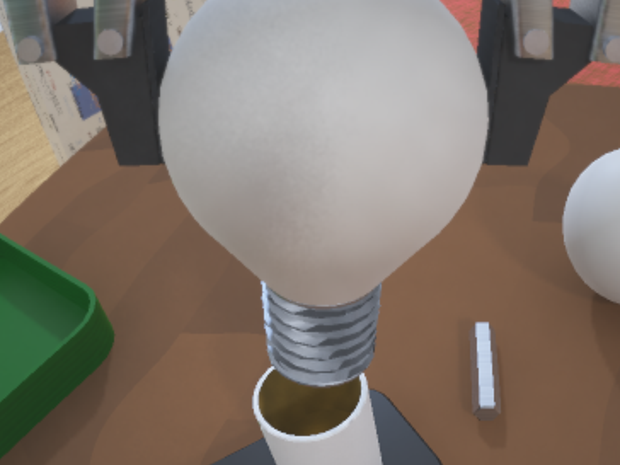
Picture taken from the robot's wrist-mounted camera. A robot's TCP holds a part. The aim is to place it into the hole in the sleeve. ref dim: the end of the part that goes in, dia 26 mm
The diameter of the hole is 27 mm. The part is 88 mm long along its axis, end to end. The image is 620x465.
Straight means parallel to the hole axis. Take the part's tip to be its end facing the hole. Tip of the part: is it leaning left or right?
Left.
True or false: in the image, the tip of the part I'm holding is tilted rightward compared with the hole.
False
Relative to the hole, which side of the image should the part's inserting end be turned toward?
Right
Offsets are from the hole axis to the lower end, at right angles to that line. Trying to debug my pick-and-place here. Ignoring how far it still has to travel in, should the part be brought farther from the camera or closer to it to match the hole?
Farther
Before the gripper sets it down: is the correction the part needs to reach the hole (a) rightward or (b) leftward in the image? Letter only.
b
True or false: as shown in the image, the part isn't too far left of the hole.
True
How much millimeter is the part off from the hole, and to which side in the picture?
6 mm to the right
